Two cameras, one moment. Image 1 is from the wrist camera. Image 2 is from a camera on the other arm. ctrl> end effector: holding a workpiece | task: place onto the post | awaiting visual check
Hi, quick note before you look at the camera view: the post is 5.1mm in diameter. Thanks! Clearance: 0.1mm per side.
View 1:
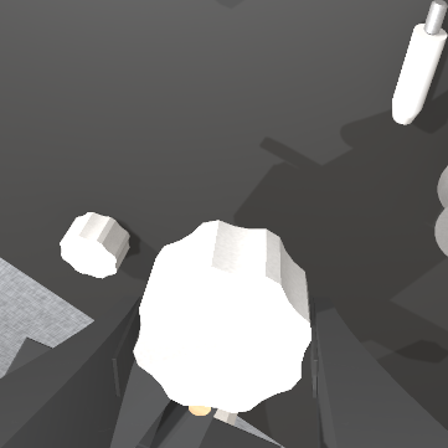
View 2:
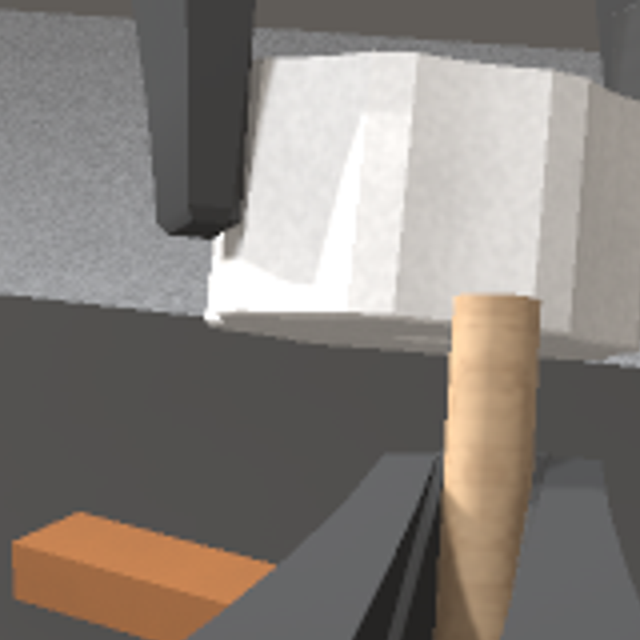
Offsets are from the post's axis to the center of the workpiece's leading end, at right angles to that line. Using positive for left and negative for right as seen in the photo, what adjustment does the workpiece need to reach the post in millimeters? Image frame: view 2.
-4.6 mm
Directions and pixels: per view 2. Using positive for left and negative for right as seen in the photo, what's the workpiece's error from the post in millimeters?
+4.6 mm
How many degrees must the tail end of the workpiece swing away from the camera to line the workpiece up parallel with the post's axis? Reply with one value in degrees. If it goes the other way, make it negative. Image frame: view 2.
2
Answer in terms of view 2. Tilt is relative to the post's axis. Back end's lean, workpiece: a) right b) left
a
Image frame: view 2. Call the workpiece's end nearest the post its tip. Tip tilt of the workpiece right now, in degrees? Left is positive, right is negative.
+2°
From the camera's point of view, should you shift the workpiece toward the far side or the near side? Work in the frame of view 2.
The near side
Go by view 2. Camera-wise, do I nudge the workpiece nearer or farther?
nearer
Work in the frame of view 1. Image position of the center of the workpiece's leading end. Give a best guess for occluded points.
[228, 290]
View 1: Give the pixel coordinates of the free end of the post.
[199, 406]
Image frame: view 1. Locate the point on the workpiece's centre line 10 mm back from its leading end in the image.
[225, 318]
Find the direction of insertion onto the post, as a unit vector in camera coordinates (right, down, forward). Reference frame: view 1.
[-0.01, -0.39, 0.92]
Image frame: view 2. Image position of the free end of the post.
[497, 299]
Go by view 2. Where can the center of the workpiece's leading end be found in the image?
[423, 339]
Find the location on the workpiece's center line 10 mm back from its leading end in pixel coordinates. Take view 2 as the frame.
[436, 205]
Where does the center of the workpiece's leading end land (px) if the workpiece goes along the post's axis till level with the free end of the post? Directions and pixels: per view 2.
[423, 351]
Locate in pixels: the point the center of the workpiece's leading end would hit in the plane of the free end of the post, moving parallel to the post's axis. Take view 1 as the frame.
[229, 287]
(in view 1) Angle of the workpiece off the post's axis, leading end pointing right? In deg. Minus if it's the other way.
-1
